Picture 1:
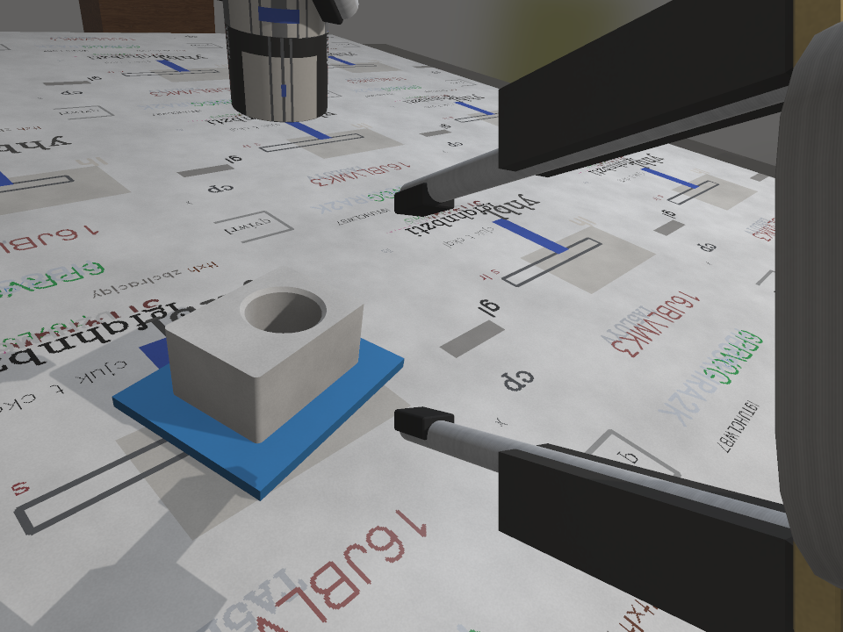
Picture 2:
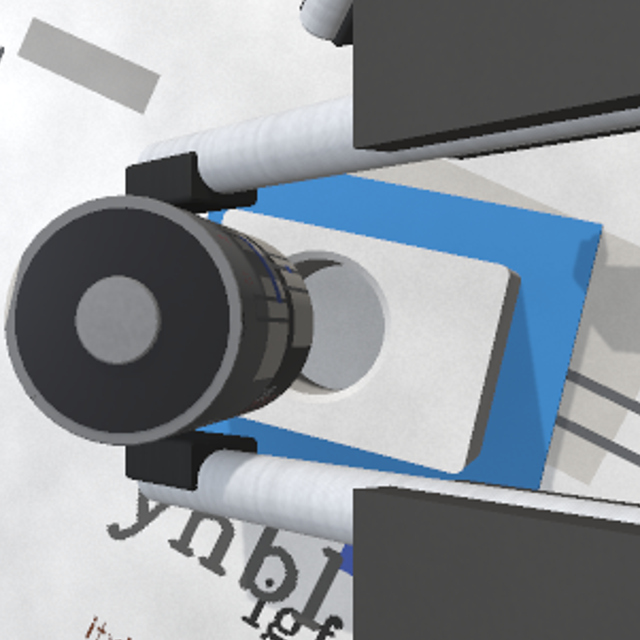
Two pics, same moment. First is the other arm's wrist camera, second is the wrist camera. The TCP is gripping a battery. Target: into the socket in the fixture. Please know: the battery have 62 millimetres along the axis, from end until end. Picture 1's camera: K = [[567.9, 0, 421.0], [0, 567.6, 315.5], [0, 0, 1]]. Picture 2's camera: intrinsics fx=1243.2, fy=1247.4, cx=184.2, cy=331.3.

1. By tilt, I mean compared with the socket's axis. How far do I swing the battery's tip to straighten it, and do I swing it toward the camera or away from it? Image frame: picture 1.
4°, toward the camera

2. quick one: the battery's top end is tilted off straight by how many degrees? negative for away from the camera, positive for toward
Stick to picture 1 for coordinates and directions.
+4°

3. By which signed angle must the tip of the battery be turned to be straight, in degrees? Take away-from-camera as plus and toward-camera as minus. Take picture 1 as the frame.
-4°

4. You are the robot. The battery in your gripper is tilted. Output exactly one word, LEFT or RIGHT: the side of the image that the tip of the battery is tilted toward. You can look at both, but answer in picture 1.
RIGHT

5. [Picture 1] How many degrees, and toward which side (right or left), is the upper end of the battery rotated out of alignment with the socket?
2° to the left

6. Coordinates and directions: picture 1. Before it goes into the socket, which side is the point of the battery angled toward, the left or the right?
It's angled toward the right.

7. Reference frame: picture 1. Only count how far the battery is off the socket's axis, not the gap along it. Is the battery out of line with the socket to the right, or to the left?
left

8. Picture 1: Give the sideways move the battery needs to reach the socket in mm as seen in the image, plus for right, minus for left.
+2.0 mm

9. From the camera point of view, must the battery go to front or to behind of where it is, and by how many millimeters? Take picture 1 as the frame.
To behind, 4.1 mm
